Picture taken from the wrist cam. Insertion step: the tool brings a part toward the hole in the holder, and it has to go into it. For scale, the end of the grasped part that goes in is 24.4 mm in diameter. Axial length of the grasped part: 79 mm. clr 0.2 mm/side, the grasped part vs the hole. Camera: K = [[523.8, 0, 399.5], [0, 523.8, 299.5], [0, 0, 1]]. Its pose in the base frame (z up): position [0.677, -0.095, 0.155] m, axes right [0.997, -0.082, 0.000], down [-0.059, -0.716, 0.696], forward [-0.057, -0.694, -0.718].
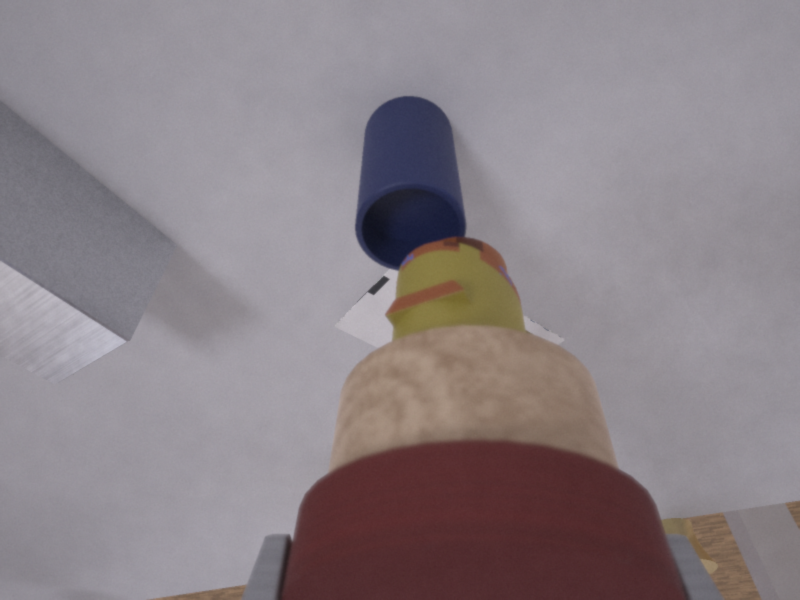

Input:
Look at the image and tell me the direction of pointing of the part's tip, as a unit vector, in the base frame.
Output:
[0.05, -0.01, -1.00]
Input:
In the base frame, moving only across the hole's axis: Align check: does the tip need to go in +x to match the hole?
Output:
no
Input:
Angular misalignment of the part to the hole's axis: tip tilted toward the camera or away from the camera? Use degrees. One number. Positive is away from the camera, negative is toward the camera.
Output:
1
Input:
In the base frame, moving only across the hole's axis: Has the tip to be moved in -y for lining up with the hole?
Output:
no
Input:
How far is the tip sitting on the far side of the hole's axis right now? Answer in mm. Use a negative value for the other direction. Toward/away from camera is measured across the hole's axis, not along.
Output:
11.2
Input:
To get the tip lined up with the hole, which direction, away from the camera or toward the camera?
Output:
toward
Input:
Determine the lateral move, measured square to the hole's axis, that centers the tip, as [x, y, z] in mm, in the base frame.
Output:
[-11.6, 11.0, 0.0]
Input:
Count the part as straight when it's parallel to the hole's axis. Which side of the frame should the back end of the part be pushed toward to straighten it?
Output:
Right
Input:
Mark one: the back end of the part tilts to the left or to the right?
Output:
left
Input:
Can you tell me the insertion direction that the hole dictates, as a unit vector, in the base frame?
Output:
[0.00, 0.00, -1.00]
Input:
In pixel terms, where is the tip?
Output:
[458, 273]
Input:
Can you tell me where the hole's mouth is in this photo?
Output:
[410, 230]
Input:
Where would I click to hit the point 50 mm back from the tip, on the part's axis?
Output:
[467, 446]
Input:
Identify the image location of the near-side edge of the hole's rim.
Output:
[405, 188]
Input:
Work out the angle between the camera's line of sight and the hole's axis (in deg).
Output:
37°
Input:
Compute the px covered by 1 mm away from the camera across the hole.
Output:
3.2
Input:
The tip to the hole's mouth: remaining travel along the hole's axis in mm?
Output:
4.6 mm
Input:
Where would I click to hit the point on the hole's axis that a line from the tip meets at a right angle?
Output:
[410, 242]
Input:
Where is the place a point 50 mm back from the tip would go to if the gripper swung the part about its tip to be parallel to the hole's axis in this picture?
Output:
[479, 447]
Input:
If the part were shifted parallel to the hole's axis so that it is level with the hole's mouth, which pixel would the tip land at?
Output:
[457, 261]
